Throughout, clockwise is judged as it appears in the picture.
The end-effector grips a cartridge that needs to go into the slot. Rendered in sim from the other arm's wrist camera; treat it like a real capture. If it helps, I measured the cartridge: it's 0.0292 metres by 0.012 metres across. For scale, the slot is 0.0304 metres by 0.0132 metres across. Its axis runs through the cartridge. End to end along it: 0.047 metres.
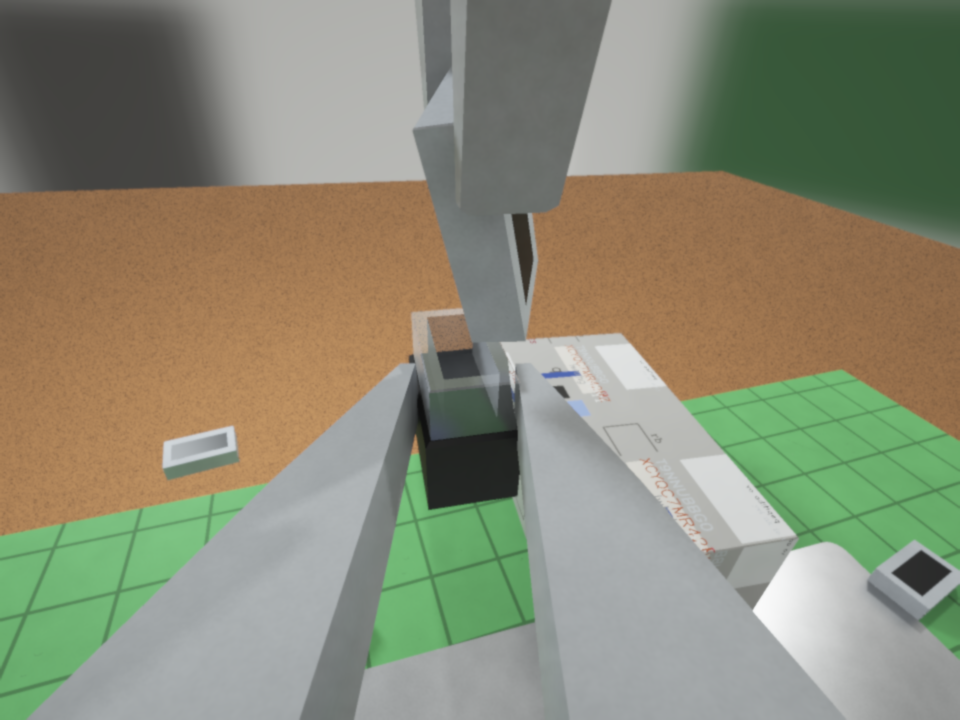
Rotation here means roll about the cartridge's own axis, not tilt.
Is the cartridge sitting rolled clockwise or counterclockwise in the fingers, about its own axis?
Clockwise
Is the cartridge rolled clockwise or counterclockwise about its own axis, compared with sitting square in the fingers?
Clockwise
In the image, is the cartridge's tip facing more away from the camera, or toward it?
Away
